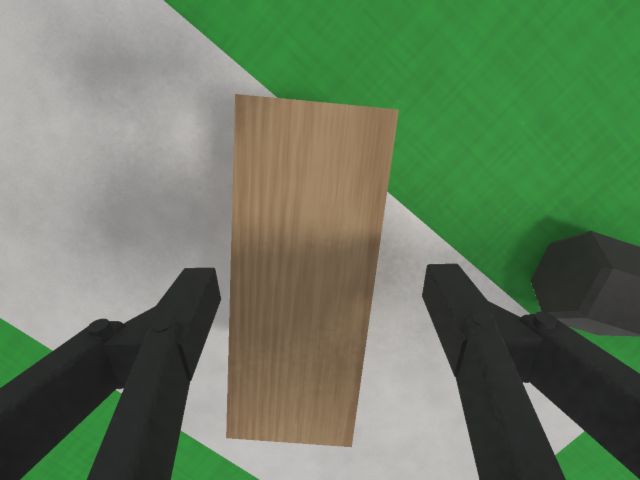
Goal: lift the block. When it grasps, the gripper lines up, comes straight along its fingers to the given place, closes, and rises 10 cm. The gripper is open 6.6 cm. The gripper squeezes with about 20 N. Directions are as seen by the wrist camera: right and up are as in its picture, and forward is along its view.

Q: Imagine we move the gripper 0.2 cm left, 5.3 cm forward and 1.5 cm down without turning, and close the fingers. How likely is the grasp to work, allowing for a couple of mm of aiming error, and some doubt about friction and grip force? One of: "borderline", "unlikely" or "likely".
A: unlikely
